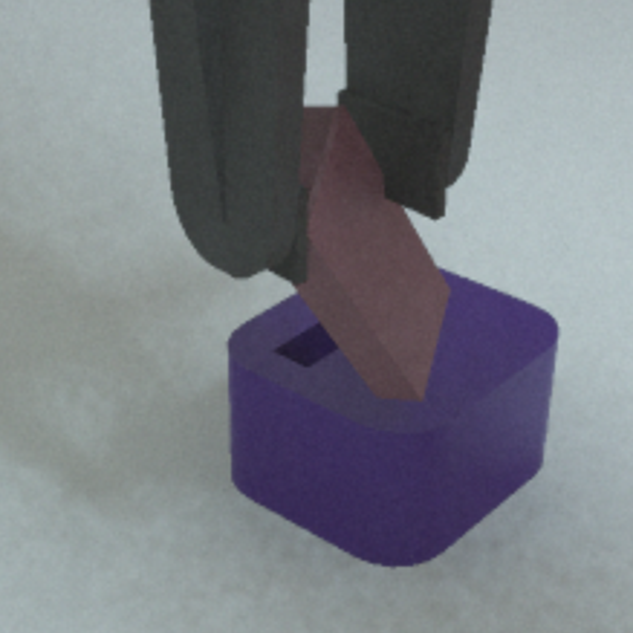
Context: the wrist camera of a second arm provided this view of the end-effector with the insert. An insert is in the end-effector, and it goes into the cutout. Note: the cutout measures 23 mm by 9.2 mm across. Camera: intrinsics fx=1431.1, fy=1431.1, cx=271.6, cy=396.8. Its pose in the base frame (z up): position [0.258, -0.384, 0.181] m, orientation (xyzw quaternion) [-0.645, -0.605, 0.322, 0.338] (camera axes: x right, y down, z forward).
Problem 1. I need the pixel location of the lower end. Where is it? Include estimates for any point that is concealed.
(415, 345)
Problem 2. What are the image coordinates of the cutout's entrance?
(327, 335)
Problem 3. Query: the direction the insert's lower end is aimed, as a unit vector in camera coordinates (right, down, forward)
[0.39, 0.44, 0.81]
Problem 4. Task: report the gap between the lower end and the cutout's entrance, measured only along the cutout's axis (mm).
12 mm
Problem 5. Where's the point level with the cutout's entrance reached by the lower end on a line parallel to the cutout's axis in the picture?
(412, 398)
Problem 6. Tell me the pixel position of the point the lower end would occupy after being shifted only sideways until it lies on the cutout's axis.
(328, 284)
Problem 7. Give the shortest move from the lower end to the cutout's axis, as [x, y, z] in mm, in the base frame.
[-22.9, -13.5, 0.0]
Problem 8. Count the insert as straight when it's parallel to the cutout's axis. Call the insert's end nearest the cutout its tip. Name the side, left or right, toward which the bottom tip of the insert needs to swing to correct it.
left
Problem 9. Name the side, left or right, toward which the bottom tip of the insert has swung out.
right
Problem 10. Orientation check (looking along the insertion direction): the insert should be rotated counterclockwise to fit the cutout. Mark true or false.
False
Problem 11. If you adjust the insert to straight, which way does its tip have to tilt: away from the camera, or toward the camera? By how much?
Toward the camera, 28.7 degrees
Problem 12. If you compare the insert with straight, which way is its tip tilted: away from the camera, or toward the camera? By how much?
Away from the camera, 28.7 degrees
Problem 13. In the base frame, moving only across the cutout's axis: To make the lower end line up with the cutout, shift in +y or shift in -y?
-y
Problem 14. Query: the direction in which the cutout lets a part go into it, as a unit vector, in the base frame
[0.00, 0.00, -1.00]
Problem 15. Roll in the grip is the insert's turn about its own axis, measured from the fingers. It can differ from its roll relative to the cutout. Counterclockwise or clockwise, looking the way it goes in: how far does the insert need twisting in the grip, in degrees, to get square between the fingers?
clockwise, 26.5 degrees
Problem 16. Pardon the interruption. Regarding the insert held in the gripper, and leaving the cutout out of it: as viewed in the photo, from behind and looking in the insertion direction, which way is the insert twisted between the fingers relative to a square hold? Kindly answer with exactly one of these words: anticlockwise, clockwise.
anticlockwise
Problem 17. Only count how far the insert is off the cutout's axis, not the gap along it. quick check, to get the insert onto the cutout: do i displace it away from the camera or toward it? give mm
away from the camera, 21 mm
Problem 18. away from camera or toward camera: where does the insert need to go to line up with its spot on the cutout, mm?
away from camera, 21 mm
